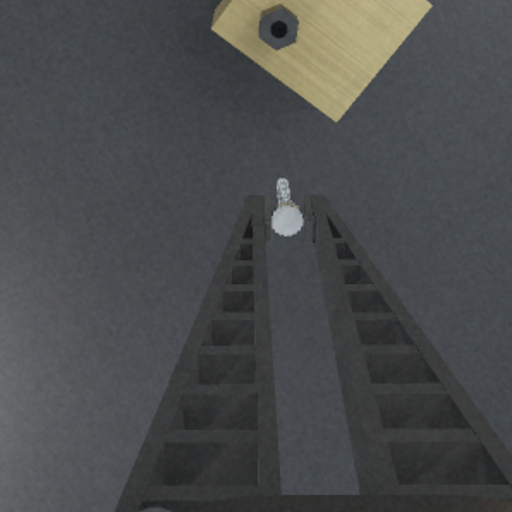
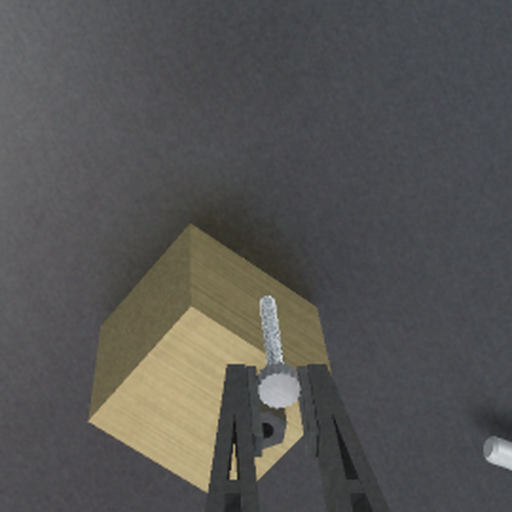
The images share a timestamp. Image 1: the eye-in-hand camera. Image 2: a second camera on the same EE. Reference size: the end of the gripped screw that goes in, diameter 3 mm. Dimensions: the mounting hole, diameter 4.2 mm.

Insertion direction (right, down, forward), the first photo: [0.00, -0.32, 0.95]
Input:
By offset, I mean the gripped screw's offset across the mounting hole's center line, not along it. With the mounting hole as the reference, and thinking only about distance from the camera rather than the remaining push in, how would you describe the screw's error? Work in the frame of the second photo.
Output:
Closer to the camera than the target
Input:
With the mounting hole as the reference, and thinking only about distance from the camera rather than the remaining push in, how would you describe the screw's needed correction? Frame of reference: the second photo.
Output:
Further from the camera
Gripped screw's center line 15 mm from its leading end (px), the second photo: (274, 354)
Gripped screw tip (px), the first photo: (282, 183)
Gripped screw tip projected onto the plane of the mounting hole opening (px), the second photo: (264, 281)
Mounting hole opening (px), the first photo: (278, 29)
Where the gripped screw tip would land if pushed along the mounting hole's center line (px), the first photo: (281, 174)
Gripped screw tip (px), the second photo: (267, 301)
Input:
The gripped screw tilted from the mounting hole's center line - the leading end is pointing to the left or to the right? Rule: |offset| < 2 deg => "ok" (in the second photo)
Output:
ok
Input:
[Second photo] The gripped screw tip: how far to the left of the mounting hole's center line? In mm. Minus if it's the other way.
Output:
-3.7
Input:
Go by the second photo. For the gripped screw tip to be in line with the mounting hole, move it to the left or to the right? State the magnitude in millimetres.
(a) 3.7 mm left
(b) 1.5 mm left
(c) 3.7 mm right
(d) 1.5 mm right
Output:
a
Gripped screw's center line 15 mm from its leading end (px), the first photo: (285, 205)
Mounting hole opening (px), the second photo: (264, 430)
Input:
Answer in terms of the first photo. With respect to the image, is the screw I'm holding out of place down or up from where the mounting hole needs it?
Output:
down
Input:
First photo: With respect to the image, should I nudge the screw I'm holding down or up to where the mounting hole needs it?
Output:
up
